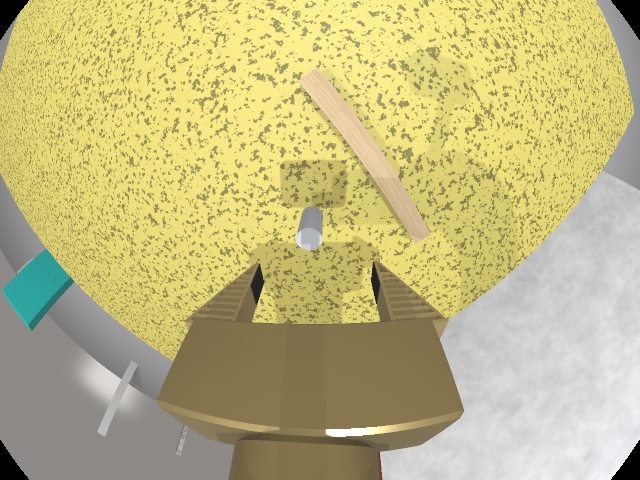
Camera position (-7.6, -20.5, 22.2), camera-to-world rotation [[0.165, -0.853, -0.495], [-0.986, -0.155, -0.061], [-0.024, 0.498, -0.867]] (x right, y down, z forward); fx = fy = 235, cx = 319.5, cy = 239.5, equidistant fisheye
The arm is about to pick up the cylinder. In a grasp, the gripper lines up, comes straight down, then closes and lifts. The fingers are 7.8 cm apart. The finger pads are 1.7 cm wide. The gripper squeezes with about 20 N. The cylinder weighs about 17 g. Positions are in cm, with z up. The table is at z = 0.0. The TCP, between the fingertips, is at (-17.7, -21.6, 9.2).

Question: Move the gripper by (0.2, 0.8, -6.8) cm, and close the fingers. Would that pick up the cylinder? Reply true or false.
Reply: true
